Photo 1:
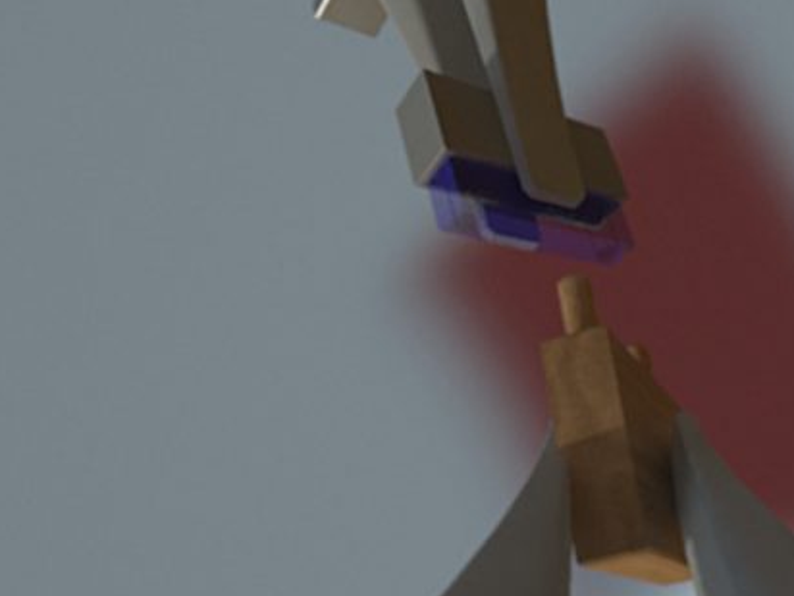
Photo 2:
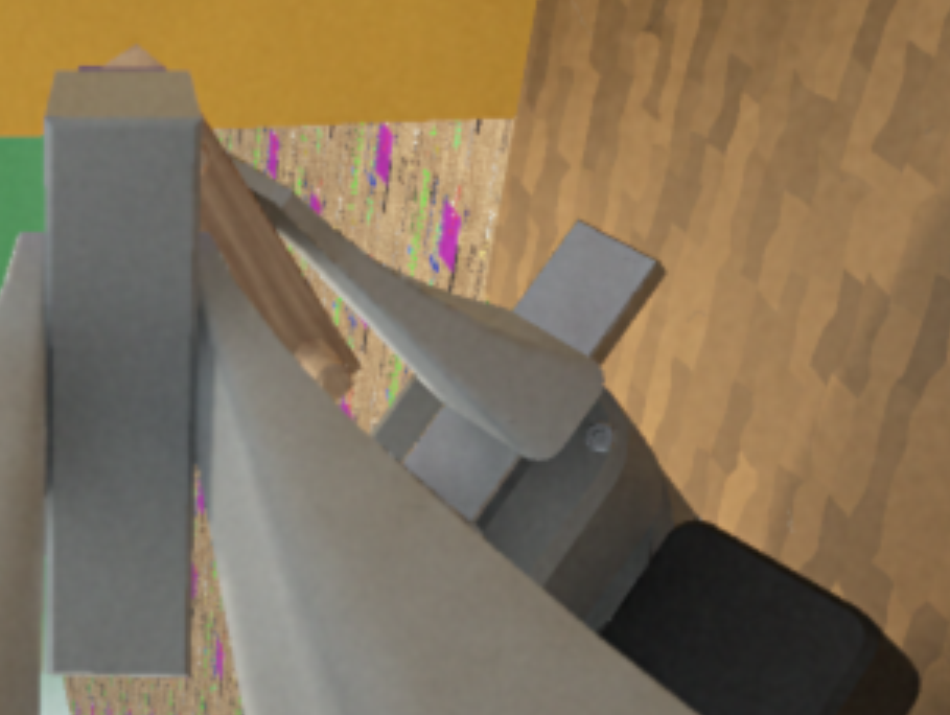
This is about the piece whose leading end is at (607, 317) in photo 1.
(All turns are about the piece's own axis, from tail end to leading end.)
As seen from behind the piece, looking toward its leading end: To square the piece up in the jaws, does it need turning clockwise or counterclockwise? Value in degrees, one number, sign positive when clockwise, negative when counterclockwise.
18
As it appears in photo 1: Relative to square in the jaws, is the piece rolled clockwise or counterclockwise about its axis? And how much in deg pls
counterclockwise, 18°
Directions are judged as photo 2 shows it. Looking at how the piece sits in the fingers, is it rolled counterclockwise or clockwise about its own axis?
clockwise
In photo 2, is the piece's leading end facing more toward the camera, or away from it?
toward
